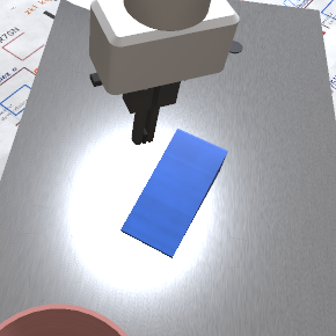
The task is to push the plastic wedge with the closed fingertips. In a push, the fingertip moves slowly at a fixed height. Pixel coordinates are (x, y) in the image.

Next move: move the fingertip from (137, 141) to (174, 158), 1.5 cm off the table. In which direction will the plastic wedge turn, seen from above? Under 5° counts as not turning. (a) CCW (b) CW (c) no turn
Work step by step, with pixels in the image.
In the image, it goes mostly right.
The center of mass is at (181, 181).
The push's line passes above the center of mass.
Pushing right, above the center of mass, turns it clockwise.
Answer: b
